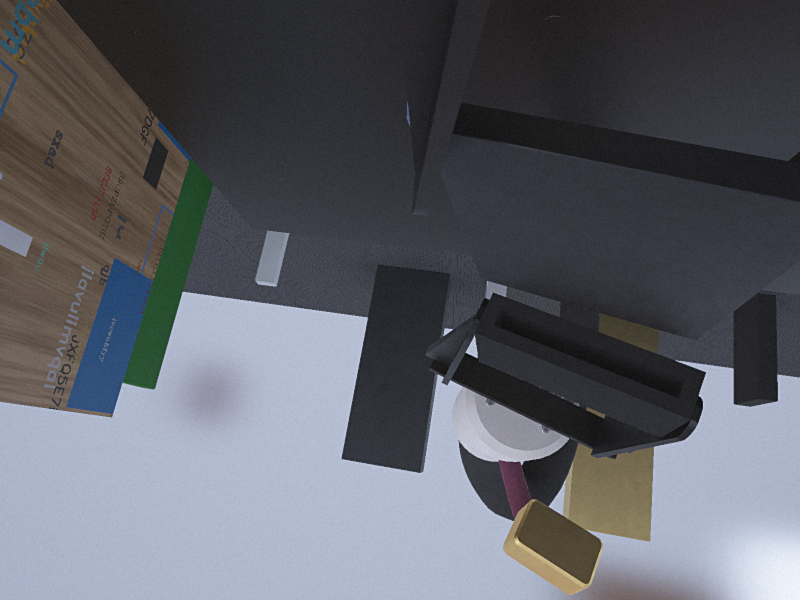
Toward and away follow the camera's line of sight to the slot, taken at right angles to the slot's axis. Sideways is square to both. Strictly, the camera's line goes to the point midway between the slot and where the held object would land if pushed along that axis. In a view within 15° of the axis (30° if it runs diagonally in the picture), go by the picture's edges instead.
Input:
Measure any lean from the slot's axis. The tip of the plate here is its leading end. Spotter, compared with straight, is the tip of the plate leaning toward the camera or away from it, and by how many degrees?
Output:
Away from the camera, 8°

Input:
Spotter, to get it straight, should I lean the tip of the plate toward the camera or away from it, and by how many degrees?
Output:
Toward the camera, 8°

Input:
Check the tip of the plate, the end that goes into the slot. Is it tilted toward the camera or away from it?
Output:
Away from it

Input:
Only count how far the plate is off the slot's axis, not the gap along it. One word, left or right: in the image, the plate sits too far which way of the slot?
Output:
left

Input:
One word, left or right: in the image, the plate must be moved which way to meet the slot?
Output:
right

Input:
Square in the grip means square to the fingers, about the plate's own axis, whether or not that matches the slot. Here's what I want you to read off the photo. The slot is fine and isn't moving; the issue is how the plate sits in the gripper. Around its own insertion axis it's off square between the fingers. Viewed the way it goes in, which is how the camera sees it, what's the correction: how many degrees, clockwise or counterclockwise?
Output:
15 degrees counterclockwise

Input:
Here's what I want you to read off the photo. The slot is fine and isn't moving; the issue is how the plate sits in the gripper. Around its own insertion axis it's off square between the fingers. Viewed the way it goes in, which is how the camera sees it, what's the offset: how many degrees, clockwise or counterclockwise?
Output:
15 degrees clockwise

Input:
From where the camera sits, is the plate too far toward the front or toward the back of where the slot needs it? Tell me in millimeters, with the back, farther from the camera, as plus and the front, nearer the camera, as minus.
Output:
+6 mm

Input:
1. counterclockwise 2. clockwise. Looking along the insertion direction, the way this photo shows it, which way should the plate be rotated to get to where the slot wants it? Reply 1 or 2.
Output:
2
